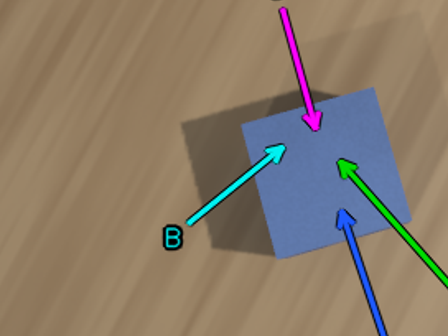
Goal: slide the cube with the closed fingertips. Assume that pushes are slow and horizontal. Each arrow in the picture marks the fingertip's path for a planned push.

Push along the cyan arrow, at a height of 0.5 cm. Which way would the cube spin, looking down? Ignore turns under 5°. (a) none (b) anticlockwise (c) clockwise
c
